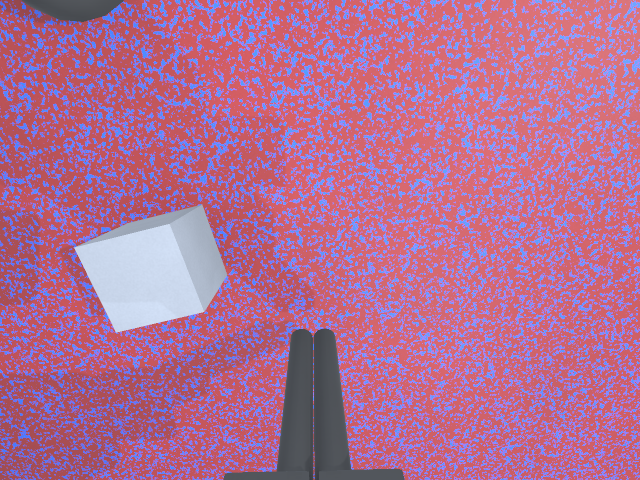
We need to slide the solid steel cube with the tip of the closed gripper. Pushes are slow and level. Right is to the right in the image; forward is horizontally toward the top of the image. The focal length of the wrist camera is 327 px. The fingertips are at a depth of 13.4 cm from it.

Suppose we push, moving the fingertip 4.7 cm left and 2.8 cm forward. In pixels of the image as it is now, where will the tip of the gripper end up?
[189, 280]

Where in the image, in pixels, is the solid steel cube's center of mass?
[162, 263]

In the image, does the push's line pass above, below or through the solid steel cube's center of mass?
Through it

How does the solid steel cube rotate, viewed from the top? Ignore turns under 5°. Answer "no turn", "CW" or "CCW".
no turn

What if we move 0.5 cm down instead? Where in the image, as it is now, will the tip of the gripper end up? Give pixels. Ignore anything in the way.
[313, 334]
